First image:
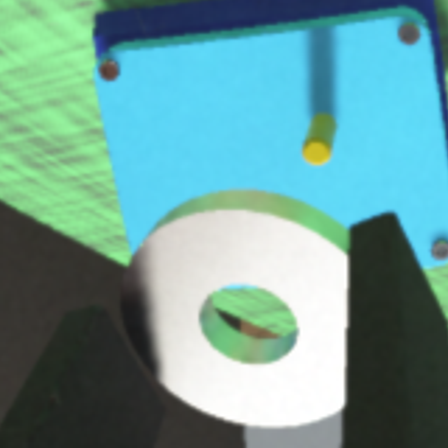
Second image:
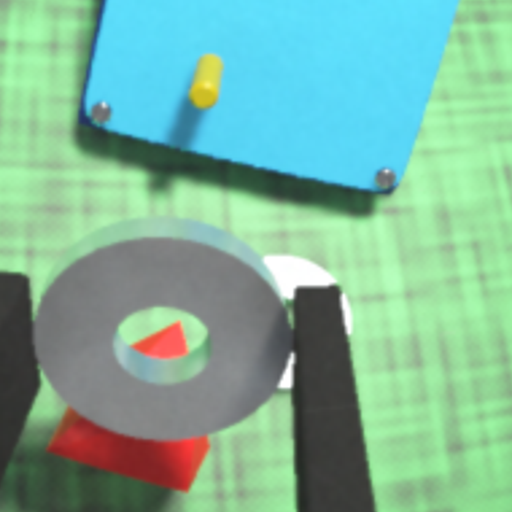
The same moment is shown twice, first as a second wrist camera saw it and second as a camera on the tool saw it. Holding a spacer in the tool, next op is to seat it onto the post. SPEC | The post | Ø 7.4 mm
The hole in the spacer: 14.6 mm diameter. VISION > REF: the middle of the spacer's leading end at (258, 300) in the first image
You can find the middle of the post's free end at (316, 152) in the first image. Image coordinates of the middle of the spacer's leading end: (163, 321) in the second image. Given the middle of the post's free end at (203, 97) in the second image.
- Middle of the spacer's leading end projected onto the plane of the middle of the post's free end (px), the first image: (309, 134)
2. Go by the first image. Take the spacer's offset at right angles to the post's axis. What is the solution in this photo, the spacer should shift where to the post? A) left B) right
B
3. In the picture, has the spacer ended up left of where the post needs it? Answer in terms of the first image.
Yes
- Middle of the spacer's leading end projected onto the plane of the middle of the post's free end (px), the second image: (203, 114)
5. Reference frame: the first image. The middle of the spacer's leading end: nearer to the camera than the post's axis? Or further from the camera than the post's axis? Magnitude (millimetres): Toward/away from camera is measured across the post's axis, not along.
Nearer, 3.9 mm
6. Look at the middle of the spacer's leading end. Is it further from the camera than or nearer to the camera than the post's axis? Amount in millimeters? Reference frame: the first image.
Nearer, 3.9 mm
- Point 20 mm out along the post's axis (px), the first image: (309, 179)
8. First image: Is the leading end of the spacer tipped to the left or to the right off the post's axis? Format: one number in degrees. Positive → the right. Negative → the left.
3
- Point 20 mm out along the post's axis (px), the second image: (197, 128)
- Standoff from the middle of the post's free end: 88.3 mm
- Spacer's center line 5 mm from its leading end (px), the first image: (251, 317)
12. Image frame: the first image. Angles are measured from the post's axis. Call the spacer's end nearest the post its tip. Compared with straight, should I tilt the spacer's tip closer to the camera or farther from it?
Farther from the camera.
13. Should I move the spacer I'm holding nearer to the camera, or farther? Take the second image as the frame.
I should move it nearer.
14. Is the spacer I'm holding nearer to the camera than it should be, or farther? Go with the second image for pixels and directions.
It's farther than it should be.
